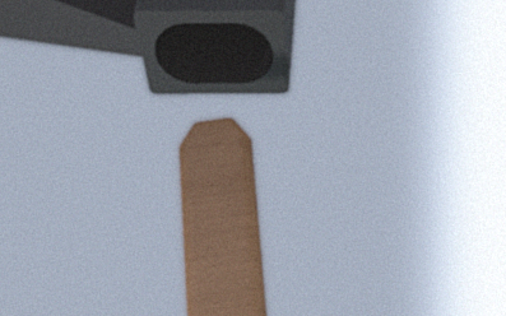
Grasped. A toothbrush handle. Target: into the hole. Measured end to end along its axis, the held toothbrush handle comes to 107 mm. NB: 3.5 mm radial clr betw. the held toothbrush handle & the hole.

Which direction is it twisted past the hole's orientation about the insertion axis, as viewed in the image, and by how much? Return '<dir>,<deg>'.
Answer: counterclockwise,5
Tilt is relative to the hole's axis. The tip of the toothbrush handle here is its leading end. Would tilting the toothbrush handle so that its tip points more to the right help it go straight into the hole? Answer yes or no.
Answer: yes
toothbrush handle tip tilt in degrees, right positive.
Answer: -9
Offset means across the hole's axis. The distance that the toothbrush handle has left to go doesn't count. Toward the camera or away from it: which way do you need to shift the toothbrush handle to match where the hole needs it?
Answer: Toward
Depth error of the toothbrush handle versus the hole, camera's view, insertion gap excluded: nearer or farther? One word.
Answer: farther
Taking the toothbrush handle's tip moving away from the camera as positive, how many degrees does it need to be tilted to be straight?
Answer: 10°
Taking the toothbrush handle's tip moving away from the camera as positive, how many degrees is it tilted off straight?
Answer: -10°
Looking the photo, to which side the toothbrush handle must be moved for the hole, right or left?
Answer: Left
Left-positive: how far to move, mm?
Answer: 1.5 mm
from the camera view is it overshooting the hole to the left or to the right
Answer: to the right
